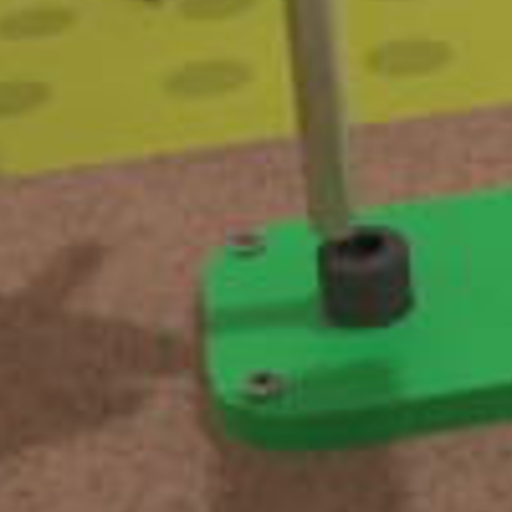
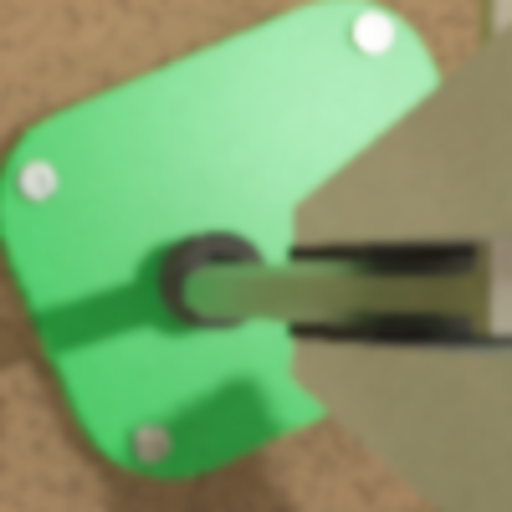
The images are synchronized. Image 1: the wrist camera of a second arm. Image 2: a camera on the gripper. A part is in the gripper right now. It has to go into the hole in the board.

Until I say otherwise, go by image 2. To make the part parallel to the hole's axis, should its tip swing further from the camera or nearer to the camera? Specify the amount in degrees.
0.0°

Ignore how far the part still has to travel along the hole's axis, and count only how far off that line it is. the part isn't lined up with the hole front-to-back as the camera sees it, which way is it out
forward, toward the camera

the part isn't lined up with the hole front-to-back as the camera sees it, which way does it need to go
back, away from the camera
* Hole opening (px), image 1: x=361, y=245
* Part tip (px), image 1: x=334, y=232
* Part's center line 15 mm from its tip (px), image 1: x=320, y=105
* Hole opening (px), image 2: x=223, y=280
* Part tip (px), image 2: x=204, y=291
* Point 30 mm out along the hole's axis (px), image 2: x=320, y=279
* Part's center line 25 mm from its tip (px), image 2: x=282, y=292
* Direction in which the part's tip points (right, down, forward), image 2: [-0.23, 0.00, 0.97]
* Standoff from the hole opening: 2 mm
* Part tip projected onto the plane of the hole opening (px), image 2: x=199, y=291
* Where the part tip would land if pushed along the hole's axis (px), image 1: x=336, y=249

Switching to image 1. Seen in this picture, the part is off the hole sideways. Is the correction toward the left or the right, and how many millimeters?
Toward the right, 3 mm
